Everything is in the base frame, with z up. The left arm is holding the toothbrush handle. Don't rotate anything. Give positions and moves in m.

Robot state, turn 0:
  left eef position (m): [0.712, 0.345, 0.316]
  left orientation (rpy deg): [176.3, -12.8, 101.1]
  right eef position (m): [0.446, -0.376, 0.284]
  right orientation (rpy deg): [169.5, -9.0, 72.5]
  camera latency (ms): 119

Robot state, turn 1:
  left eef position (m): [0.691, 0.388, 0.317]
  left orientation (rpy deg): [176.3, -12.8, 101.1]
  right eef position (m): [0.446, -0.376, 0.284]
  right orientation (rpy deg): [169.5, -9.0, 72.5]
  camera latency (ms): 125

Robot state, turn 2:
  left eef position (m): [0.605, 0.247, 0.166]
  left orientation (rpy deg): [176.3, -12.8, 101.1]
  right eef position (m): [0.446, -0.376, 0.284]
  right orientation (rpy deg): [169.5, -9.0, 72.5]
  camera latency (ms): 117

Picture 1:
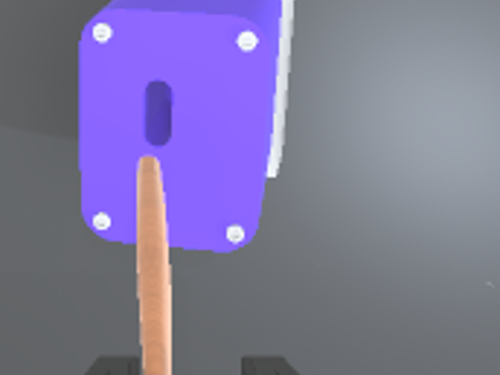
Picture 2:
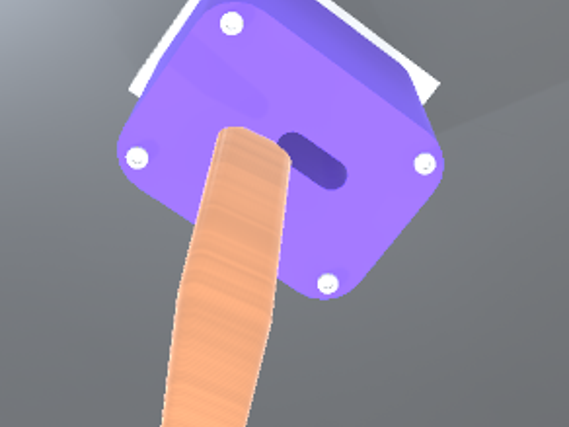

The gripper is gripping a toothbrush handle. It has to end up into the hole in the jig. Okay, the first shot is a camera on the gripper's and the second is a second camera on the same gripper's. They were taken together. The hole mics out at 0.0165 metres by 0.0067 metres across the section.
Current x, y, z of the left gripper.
[0.605, 0.247, 0.166]
